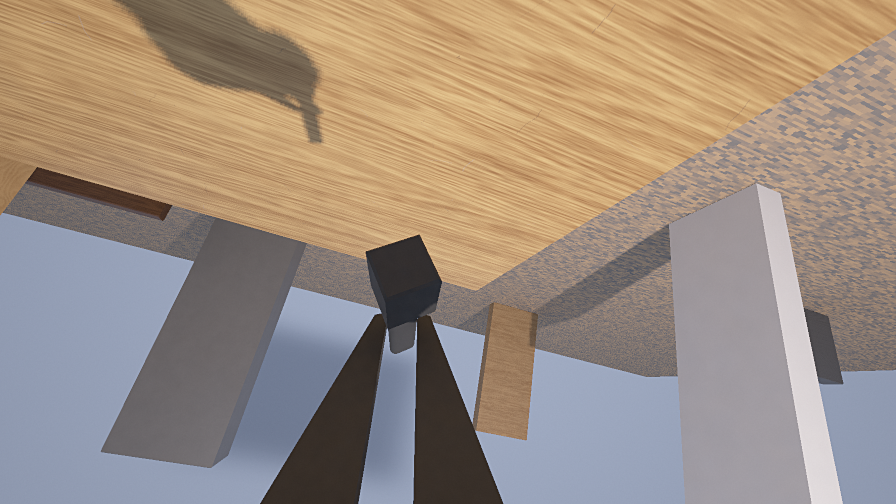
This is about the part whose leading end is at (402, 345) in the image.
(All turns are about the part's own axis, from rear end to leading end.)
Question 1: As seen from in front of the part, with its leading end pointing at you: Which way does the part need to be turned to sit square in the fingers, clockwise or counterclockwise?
counterclockwise
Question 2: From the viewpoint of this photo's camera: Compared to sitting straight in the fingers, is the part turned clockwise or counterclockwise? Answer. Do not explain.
counterclockwise
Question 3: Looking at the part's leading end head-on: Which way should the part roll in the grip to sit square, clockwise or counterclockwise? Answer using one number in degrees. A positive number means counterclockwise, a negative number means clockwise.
24
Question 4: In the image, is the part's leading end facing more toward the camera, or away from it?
away
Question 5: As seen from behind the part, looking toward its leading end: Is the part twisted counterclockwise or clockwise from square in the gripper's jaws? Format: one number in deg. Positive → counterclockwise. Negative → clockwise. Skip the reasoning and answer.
24
